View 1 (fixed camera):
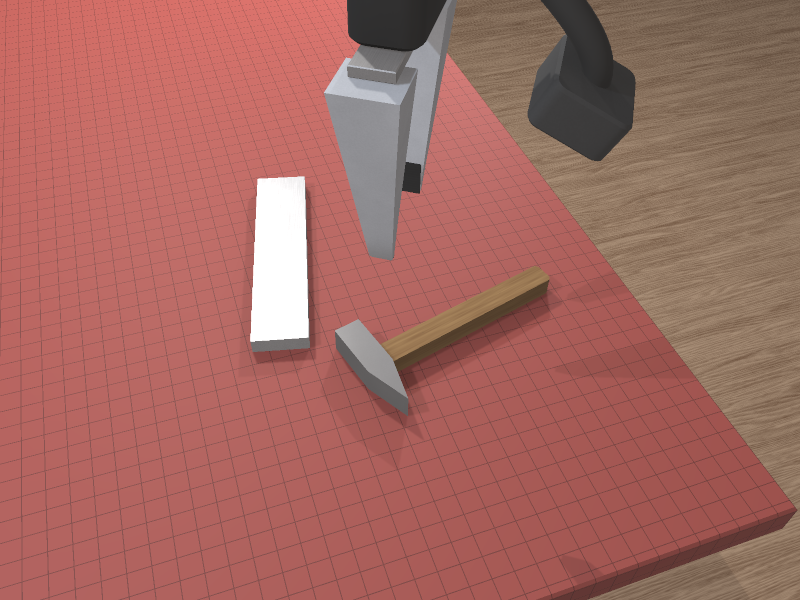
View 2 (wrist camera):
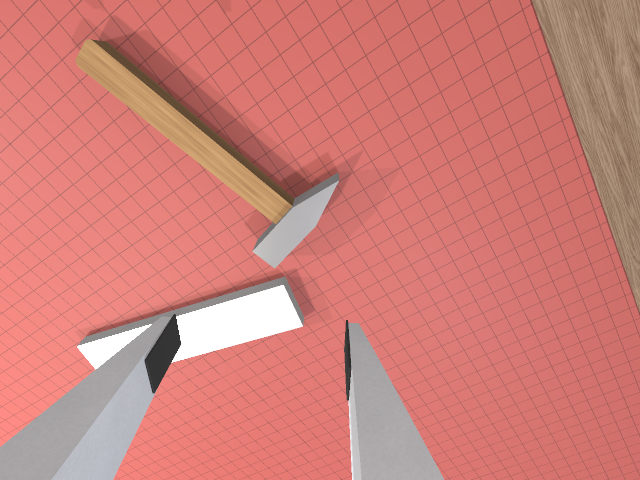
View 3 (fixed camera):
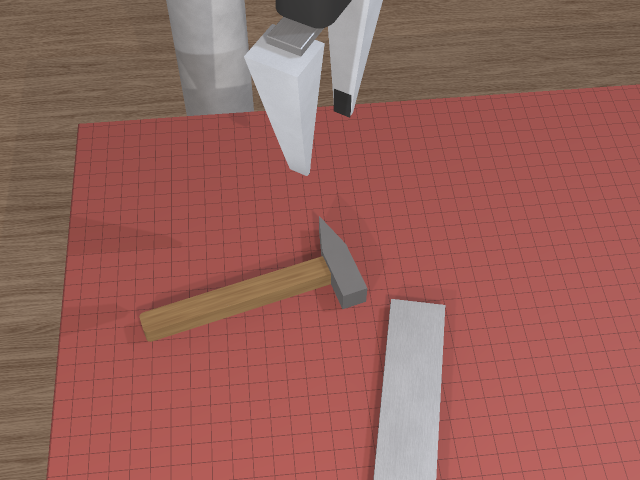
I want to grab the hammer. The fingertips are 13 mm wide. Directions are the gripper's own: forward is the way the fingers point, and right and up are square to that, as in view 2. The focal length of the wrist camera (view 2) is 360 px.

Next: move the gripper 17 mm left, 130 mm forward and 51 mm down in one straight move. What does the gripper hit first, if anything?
Nothing

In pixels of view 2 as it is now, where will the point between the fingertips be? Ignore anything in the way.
[272, 270]

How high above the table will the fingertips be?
23 mm

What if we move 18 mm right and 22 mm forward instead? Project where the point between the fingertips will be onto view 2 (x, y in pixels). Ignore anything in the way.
[315, 298]

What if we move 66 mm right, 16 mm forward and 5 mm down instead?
[436, 320]
